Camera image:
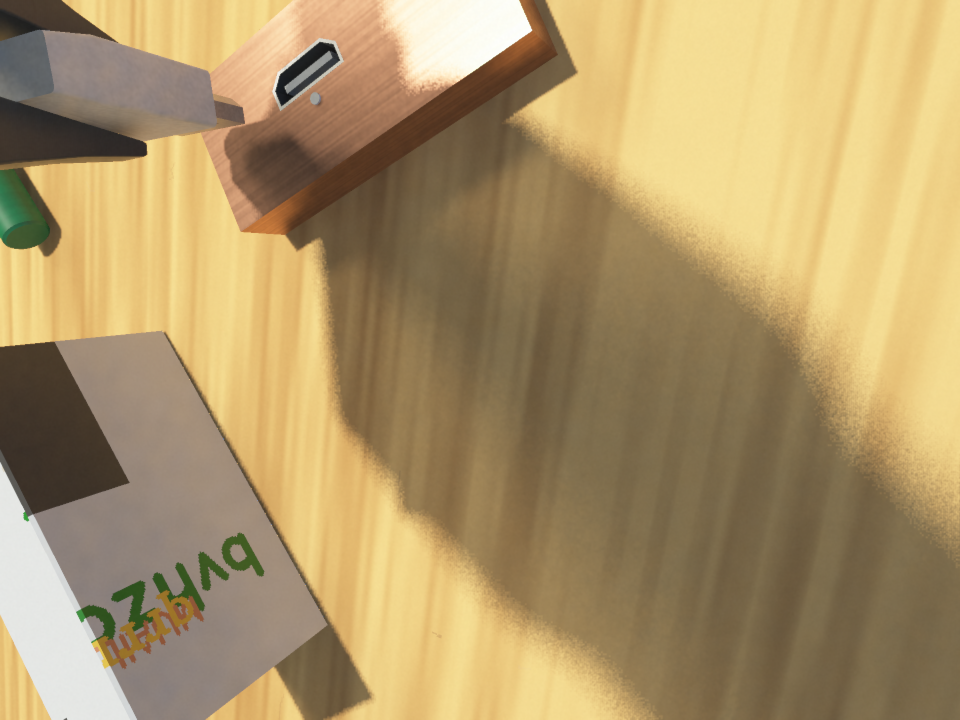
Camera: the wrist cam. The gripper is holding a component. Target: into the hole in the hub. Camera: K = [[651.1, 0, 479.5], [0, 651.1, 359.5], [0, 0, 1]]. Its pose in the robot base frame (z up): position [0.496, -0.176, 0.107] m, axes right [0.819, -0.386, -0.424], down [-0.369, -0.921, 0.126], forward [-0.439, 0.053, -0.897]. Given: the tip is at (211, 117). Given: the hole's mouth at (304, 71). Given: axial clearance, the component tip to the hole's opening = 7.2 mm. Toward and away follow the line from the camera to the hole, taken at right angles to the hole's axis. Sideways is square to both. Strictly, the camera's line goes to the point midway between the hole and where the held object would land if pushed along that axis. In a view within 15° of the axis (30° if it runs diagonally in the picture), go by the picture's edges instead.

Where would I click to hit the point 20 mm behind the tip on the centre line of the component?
(113, 95)
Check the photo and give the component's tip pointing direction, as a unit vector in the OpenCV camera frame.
[0.34, -0.19, 0.92]
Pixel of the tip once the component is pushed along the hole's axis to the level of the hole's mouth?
(242, 125)
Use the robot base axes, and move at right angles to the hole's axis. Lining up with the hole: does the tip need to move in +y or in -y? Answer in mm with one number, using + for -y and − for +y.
-0.6
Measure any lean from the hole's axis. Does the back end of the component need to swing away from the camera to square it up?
Yes
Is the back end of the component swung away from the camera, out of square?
No
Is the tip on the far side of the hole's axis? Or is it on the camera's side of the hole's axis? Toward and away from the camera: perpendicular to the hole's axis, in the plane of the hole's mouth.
Far side
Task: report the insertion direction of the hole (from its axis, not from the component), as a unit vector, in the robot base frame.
[0.00, 0.00, -1.00]
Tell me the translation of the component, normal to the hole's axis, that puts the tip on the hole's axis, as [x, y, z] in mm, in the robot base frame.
[16.7, 0.6, 0.0]
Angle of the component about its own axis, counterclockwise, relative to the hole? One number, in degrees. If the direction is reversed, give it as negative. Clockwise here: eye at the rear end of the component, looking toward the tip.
-20.8
